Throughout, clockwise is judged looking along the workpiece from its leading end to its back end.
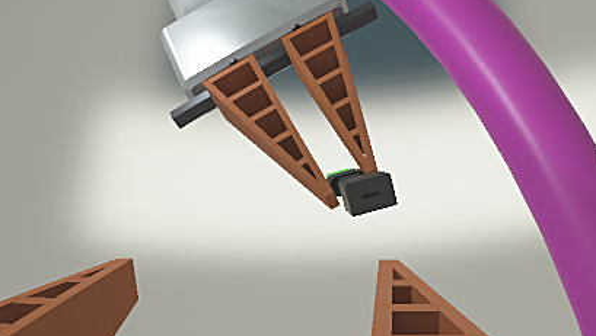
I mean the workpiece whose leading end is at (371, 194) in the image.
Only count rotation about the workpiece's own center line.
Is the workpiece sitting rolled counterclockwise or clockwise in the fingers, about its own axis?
Clockwise

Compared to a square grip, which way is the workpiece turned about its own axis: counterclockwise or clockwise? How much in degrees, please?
Clockwise, 15°
